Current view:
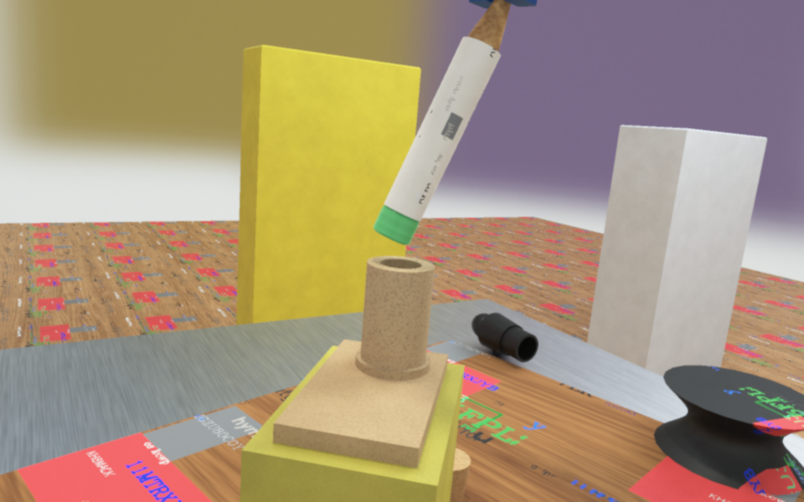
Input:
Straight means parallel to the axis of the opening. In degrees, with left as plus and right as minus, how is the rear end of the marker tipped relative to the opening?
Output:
-21°
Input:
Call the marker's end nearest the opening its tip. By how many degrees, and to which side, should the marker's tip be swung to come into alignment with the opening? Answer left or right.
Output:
21 degrees, right
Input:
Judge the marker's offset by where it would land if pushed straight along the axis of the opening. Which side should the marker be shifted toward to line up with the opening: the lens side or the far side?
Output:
the lens side
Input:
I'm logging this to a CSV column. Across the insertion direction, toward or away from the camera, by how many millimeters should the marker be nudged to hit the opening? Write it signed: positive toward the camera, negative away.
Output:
3.6
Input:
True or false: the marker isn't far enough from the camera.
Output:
False
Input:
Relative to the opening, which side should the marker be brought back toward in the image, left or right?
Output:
Right
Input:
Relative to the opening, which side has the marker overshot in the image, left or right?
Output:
Left
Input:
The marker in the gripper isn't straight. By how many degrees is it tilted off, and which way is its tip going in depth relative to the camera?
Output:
4°, tip toward the camera
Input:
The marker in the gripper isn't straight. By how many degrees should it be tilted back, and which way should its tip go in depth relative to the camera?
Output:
4°, tip away from the camera
